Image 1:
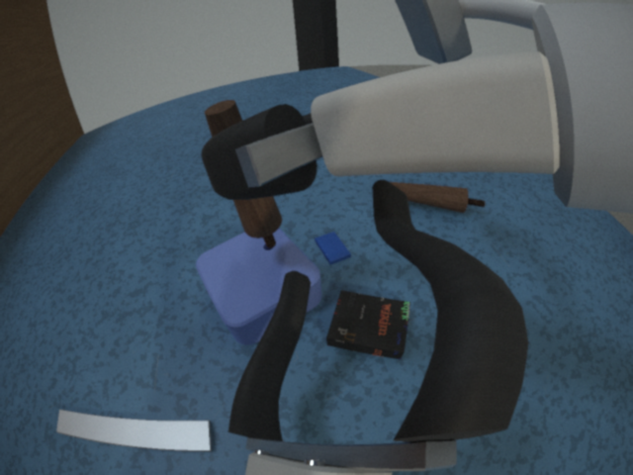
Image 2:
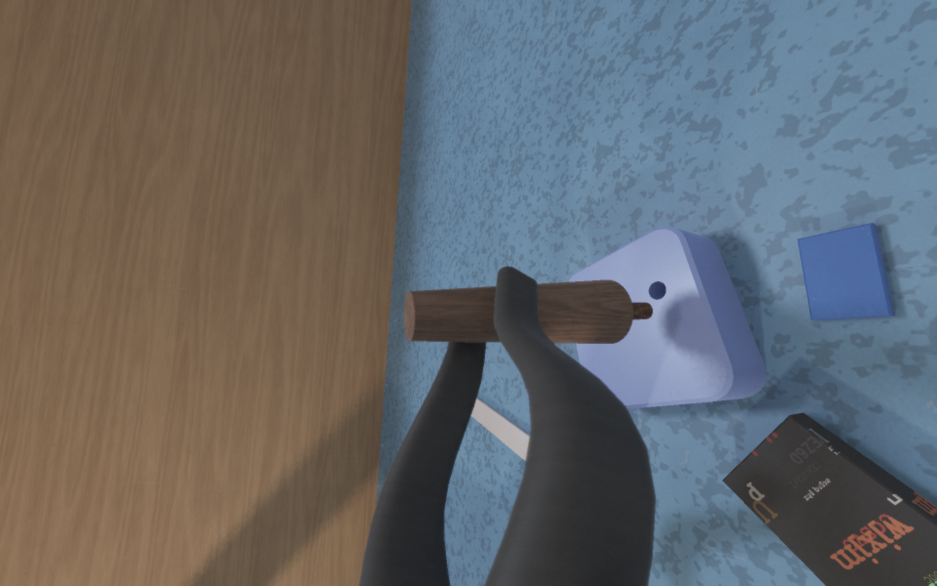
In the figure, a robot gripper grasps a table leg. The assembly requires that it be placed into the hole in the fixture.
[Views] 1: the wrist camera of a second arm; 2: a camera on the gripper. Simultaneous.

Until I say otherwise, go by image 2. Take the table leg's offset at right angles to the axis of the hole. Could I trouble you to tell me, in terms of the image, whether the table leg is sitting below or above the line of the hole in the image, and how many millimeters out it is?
Below, 10.1 mm
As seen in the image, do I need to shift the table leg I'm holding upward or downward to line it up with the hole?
upward
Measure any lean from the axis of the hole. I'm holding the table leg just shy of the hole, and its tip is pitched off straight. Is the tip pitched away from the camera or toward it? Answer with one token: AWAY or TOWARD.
TOWARD
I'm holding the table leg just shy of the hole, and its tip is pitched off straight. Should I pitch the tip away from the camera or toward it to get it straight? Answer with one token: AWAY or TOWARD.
AWAY
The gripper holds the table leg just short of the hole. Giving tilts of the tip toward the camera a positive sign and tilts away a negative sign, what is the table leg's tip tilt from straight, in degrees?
+5°
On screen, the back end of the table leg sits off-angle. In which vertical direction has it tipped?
Down
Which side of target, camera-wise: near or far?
Near.
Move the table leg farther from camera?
Yes
